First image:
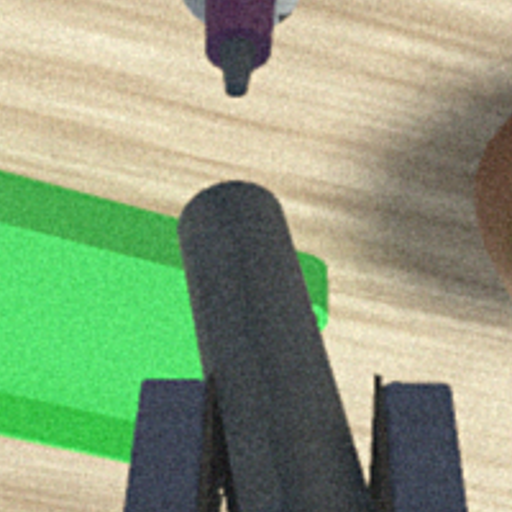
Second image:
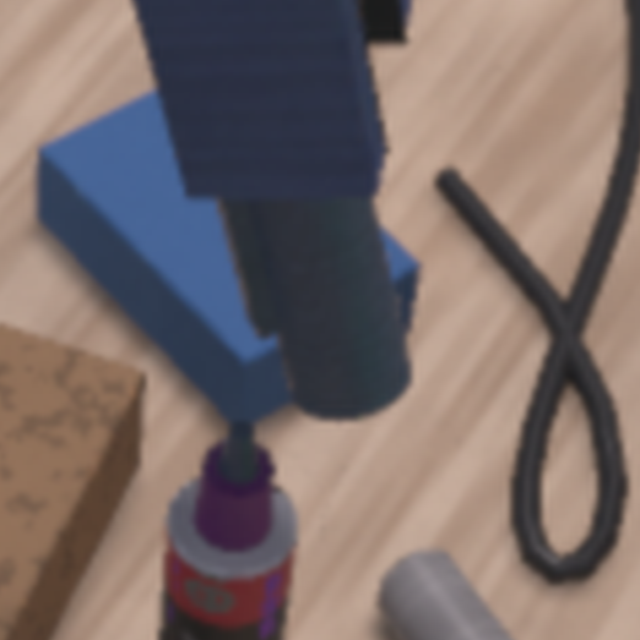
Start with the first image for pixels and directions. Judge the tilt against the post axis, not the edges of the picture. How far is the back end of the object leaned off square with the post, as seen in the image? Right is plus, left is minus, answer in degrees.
9°
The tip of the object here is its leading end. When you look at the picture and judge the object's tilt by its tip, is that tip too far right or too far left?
The tip is too far left.
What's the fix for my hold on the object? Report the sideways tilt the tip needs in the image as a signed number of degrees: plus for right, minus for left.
9°
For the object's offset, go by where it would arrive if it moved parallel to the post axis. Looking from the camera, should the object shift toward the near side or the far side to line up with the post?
Near side
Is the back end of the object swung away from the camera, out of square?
No
